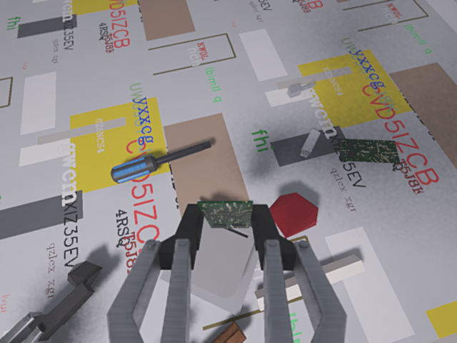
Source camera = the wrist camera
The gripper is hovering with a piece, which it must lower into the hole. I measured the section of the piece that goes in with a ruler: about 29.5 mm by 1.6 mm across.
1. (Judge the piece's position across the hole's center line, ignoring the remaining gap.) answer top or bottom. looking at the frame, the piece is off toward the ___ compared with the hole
bottom

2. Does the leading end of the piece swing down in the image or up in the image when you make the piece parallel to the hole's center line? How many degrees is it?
up, 1°

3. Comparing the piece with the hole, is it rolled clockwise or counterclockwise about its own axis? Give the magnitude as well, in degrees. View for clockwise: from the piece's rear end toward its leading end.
counterclockwise, 22°

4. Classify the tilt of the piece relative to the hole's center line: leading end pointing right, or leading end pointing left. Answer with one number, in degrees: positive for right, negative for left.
+2
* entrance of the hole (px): x=232, y=229
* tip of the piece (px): x=230, y=227
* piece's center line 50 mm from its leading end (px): x=226, y=210
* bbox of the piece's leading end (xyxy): [211, 226, 249, 228]
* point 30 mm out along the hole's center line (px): x=232, y=223

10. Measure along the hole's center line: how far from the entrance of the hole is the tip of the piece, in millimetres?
Can't tell exactly from nearly end-on: roughly 25 to 49 mm. A look from the side would help.
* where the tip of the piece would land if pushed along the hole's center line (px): x=230, y=234
